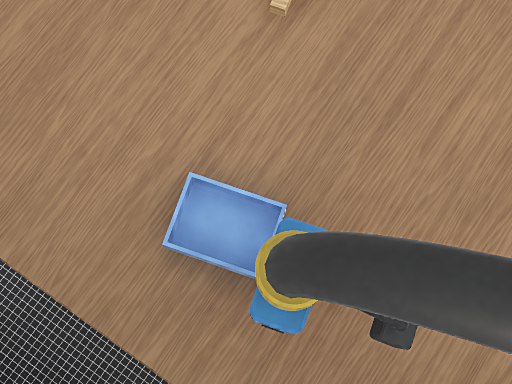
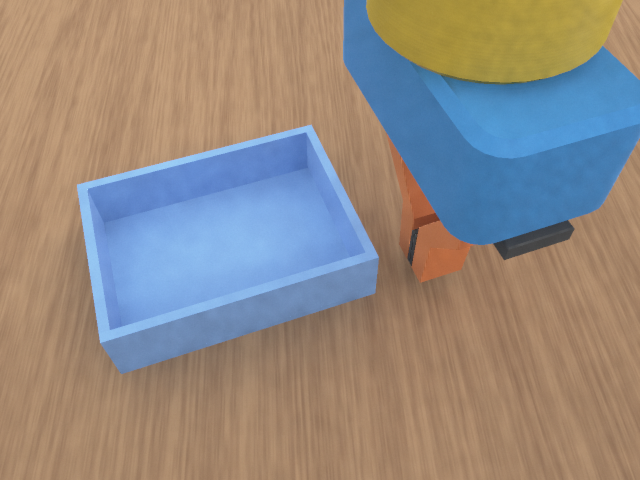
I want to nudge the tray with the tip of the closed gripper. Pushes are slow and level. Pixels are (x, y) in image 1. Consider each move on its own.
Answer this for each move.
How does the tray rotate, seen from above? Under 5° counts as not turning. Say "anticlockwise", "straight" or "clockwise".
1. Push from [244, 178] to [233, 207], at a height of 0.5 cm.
straight
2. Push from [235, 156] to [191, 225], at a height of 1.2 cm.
anticlockwise
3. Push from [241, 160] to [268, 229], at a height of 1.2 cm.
clockwise
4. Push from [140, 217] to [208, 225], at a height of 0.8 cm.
straight
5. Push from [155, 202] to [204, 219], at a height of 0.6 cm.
straight
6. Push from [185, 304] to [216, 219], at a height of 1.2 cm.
clockwise
